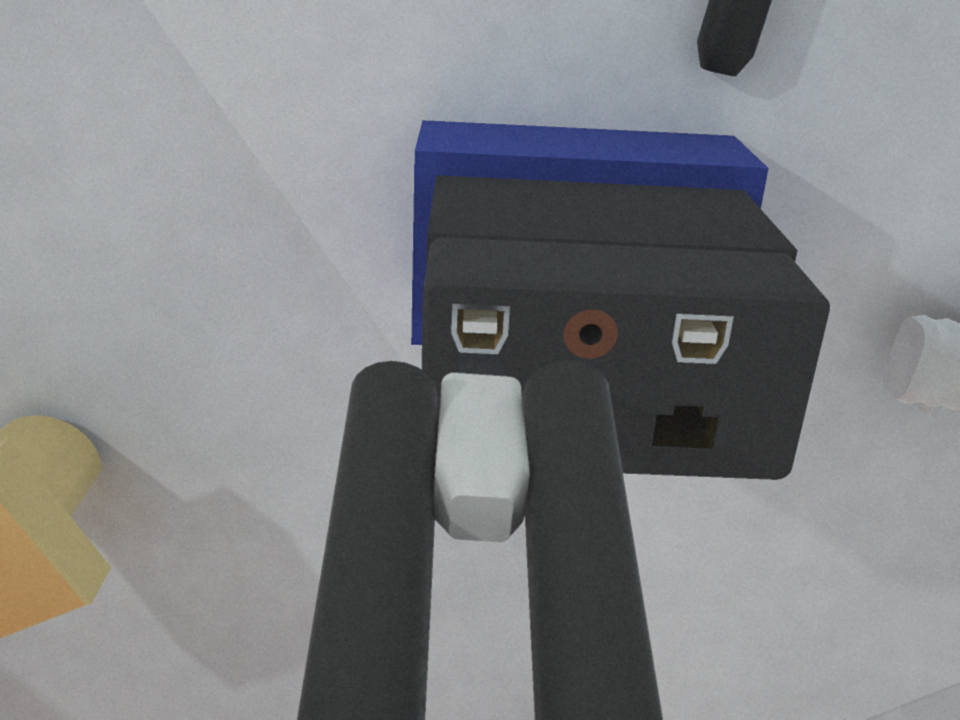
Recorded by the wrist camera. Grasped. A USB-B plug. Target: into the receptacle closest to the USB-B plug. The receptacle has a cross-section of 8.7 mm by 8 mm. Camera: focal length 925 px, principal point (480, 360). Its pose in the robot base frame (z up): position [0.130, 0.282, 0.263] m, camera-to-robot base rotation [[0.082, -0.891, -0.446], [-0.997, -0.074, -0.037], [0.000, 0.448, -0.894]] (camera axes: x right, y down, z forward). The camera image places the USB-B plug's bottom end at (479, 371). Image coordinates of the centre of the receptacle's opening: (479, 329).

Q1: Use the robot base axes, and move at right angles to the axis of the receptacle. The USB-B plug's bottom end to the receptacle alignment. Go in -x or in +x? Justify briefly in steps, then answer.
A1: Move right ≈ 0.1 mm, along [0.08, -1.00, 0.00]
Move away from the camera ≈ -2.0 mm, along [-1.00, -0.08, 0.00]
x: 0.1 × 0.08 + -2.0 × -1.0 = 2.0 mm
Final answer: +x

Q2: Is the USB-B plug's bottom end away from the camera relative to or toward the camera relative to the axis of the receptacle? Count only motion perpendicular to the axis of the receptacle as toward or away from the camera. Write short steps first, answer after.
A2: Tip at (479, 371), receptacle at (479, 329)
Gap along the axis ≈ 13.5 mm
Pushed straight in, it lands at (479, 339)
Its miss has a component of 9.6 px away from the camera
Scale that way ≈ 4.81 px/mm
Offset = 9.6 / 4.81 = 2.0 mm
Final answer: Away

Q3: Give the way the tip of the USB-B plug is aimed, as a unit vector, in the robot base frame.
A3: [-0.03, 0.00, -1.00]

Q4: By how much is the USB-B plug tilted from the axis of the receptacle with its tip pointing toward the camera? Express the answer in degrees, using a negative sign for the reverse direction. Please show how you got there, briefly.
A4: If it were straight, the USB-B plug would be seen about 27° from end-on
It's seen about 26° from end-on
Its back end leans 27 - 26 = 1° toward the camera, so its tip points away from the camera
Final answer: -1

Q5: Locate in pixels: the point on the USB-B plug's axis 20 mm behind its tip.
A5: (479, 427)

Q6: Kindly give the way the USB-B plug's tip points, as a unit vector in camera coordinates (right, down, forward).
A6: [-0.01, -0.42, 0.91]

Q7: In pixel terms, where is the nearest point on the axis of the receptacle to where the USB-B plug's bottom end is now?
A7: (479, 361)
